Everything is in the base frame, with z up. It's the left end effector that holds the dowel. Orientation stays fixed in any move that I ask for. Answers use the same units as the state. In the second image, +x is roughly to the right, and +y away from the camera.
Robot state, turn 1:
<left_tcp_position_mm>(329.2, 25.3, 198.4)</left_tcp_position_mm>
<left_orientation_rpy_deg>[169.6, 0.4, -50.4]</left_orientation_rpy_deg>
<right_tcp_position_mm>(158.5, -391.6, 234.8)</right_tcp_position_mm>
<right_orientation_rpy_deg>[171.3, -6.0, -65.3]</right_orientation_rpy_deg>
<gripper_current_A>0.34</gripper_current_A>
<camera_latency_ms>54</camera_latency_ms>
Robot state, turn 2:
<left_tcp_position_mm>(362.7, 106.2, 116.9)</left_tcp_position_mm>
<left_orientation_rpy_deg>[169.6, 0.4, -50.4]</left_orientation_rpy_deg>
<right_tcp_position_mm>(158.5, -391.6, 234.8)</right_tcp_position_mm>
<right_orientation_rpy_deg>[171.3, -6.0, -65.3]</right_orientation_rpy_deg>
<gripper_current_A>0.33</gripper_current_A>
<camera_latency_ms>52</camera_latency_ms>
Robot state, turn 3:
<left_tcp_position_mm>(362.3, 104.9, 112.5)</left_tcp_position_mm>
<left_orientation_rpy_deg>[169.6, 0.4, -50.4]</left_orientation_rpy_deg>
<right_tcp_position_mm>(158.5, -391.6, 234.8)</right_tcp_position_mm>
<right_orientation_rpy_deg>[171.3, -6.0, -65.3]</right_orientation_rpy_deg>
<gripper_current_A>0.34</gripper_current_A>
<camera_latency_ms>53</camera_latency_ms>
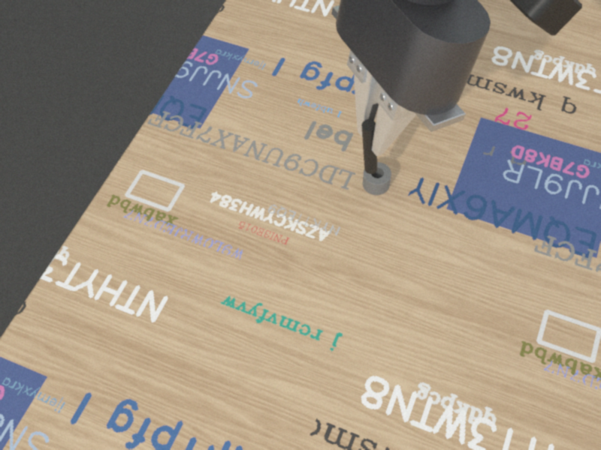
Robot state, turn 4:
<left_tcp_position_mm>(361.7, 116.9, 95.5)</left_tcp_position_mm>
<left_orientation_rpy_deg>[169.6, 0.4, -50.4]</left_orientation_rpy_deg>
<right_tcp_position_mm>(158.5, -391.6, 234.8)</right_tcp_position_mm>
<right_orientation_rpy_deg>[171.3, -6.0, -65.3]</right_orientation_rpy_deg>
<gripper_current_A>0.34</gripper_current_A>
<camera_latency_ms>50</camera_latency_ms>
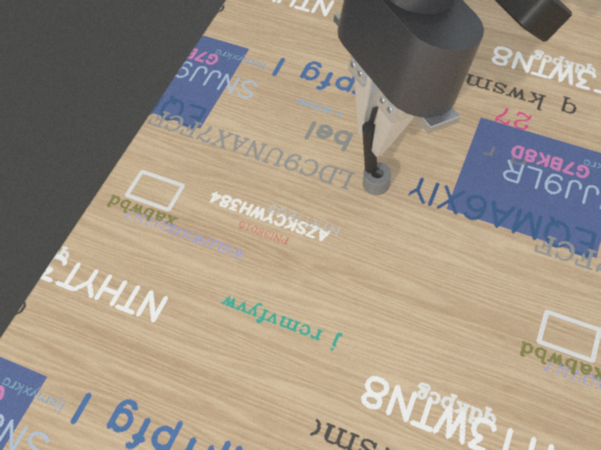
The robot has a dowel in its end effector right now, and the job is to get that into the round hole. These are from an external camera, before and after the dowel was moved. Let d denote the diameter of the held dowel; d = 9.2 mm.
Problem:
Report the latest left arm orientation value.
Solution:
[169.6, 0.4, -50.4]
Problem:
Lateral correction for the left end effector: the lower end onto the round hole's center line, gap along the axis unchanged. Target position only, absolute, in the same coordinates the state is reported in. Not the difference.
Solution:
(366.6, 115.4, 95.5)
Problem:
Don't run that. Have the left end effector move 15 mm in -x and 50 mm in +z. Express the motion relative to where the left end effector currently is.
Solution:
(-15.0, 0.0, 50.0)
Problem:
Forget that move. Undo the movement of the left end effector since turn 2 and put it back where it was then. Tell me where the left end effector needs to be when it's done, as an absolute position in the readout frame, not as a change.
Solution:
(362.7, 106.2, 116.9)
